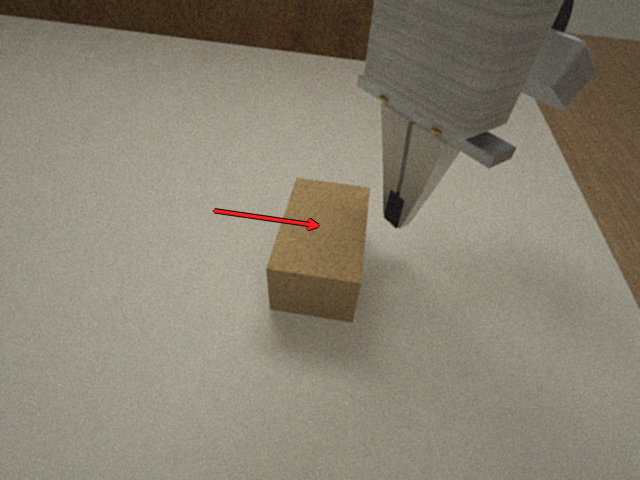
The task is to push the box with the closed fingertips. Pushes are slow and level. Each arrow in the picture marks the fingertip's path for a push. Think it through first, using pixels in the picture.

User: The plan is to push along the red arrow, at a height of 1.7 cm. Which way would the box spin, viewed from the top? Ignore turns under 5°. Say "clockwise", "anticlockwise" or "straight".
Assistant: Center of mass: (322, 245)
Path: (215, 210) to (317, 225)
Looking along the push, its line passes 1.6 cm left of the center of mass.
Pushing on the left turns it clockwise.
Answer: clockwise
